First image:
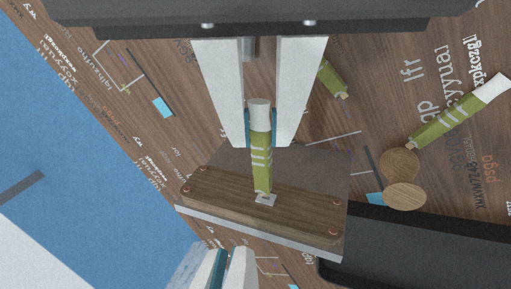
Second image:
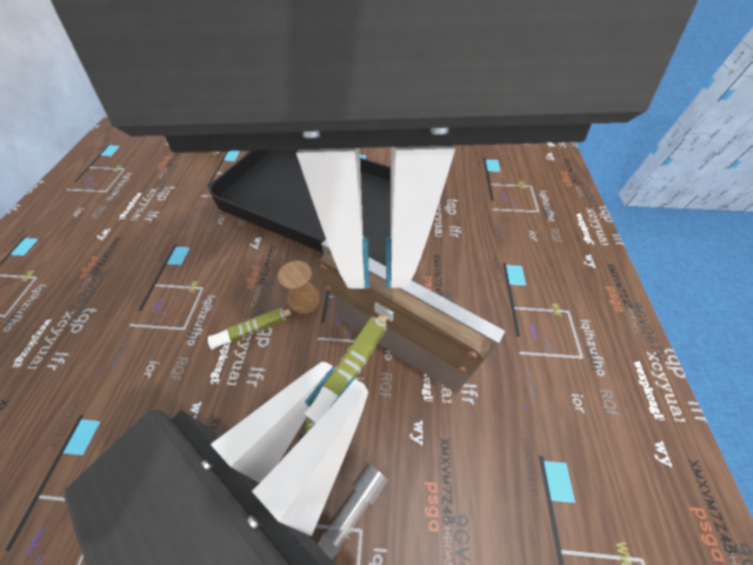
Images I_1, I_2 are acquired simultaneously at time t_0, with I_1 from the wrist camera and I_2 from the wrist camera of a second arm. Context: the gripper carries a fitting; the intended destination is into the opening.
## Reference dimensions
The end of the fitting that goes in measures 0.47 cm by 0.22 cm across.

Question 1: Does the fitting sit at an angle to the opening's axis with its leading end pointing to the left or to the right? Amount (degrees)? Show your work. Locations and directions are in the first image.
Leading end at [264, 195]
50 mm back along its center line: [260, 127]
If it were straight, that would be at [264, 128]
The difference has a component of 4.6 px to the left
At about 1.95 px/mm, that's 4.6 / 1.95 = 2.4 mm
Its rear end leans asin(2.4 / 50) = 3° that way, so its leading end points to the right
Answer: 3° right
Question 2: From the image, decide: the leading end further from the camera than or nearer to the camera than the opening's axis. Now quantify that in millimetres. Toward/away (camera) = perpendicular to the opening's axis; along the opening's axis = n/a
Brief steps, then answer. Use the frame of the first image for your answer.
The first image: leading end at [264, 195], opening at [266, 197]
The second image: leading end at [384, 316], opening at [383, 312]
Let g be the gap along the axis, d the offset away from the first image's camera, and s the offset to the right in the first image
s ≈ -1.3 mm
In the first image it looks 1.4 mm out along the axis: 0.66 g + 0.75 d = 1.4
In the second image it looks 1.3 mm out along the axis: 0.91 g + 0.34 d + 0.22 s = 1.3
Solving: g = 1.6 mm, d = 0.5 mm
Answer: 0.5 mm further
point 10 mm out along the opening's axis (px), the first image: [266, 186]
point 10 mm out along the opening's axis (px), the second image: [373, 326]
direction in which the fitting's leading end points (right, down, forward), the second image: [0.53, -0.71, 0.46]
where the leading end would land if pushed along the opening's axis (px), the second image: [385, 314]
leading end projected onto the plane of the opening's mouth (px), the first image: [264, 196]
